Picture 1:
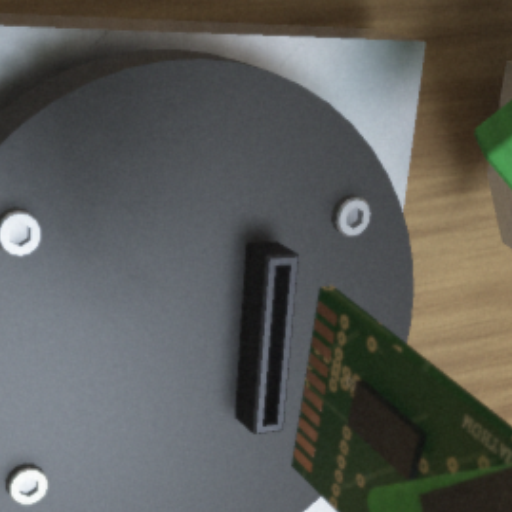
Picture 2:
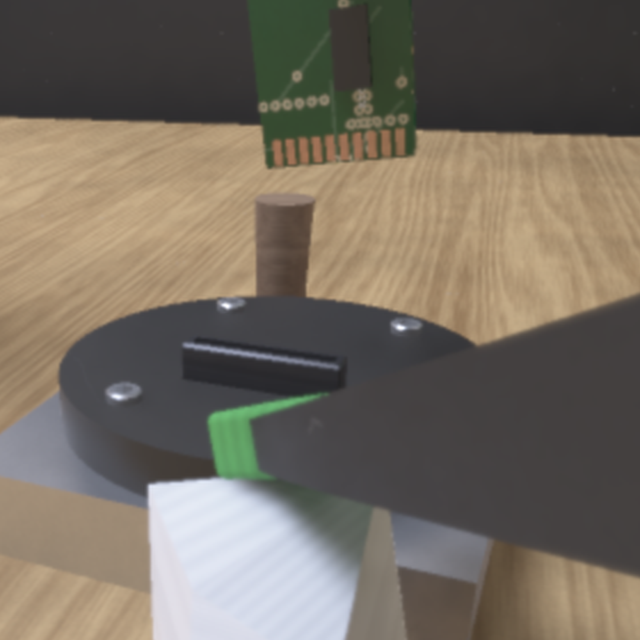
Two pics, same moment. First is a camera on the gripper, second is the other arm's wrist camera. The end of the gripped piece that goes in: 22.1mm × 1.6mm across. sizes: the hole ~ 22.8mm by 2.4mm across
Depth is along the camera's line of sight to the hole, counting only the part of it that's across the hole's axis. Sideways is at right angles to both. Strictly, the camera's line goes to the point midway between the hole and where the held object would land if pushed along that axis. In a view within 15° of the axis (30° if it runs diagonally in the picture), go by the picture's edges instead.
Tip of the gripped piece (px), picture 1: (309, 379)

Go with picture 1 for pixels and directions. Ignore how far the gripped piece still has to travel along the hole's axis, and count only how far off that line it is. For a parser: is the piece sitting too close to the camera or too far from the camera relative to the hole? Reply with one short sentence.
It is too close to the camera.

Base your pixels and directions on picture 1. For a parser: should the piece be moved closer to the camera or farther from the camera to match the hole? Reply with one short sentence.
It should be moved farther from the camera.
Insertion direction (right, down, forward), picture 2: [0.01, 0.90, 0.44]
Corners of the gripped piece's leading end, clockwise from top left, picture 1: (318, 286), (331, 284), (302, 462), (290, 464)
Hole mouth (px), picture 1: (276, 348)
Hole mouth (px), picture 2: (263, 349)

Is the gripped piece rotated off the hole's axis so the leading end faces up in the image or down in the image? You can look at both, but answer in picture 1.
Up

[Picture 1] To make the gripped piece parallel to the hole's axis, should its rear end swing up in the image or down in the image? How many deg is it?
Up, 4 deg
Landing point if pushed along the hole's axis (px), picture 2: (327, 333)
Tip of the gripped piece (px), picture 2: (339, 162)
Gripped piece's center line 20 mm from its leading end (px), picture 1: (418, 478)
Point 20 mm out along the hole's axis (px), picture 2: (267, 219)
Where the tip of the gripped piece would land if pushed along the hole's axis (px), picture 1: (206, 302)

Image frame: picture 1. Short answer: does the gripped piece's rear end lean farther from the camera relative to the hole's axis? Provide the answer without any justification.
Yes

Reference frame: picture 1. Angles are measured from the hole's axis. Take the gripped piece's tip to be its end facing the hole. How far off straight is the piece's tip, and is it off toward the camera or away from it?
7°, toward the camera
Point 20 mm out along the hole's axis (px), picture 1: (353, 405)
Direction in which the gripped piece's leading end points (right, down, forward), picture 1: [-0.51, -0.56, 0.65]

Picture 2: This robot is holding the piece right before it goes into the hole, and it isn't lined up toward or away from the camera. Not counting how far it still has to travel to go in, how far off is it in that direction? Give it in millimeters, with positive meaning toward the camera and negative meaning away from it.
-8.2 mm

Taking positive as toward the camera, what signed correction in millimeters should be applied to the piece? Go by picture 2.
+8.2 mm

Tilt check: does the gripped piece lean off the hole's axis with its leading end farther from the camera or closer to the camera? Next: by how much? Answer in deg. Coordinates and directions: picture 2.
Farther, 1 deg
